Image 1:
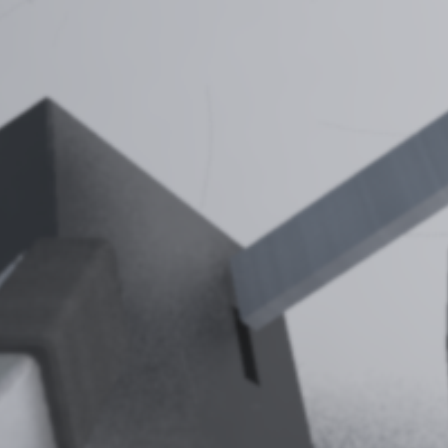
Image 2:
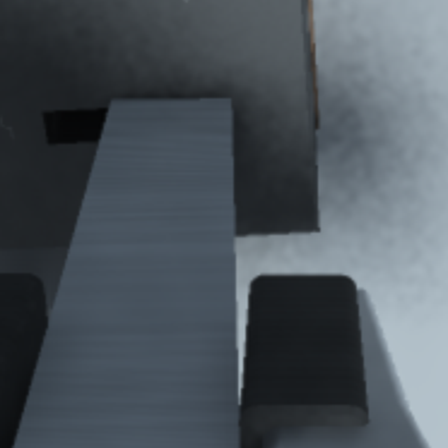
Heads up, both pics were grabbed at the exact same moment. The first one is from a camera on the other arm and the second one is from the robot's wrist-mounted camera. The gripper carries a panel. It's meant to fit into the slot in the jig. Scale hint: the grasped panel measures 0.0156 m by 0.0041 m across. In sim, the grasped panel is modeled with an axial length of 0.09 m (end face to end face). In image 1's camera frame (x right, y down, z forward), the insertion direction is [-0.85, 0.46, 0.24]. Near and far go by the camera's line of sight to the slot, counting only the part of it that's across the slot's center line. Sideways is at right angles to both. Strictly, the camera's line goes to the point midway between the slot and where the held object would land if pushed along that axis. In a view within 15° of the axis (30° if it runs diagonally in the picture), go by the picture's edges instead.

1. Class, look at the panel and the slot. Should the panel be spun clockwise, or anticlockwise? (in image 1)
anticlockwise

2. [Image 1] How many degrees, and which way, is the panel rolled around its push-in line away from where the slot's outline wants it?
4° clockwise.

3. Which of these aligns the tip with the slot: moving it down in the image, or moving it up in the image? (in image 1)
down

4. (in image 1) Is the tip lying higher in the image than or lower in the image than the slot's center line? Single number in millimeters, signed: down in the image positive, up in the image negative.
-8.3

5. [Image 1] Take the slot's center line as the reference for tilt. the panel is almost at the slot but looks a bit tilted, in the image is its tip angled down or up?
its tip is angled down.

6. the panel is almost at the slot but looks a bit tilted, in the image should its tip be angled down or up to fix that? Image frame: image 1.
its tip should be angled up.

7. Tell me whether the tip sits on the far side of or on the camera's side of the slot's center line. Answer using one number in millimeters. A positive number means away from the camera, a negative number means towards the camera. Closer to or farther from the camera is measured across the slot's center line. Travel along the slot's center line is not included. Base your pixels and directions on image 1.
4.8

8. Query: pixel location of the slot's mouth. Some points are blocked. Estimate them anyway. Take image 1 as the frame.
(245,345)

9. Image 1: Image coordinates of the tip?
(241,294)

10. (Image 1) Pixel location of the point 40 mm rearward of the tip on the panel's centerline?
(421,175)

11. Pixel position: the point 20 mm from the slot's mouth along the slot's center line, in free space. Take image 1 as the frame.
(338,293)

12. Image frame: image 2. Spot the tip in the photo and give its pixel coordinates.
(172,113)

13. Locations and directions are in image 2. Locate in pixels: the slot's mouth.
(105,124)

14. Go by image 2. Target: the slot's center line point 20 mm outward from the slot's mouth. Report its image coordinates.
(82,179)

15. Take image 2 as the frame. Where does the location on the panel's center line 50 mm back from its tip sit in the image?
(154,262)

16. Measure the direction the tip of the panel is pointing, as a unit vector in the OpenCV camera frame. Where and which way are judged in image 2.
[-0.08, -0.46, 0.89]

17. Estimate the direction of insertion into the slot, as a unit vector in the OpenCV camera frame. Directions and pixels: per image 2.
[-0.03, -0.49, 0.87]

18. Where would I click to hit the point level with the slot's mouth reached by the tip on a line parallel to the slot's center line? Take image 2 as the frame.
(174,108)

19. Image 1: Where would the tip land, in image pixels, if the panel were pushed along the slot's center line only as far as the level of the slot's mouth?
(232,299)

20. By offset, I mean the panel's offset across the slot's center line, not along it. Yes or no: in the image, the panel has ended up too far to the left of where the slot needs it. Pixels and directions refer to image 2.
No

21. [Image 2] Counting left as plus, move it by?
7.9 mm
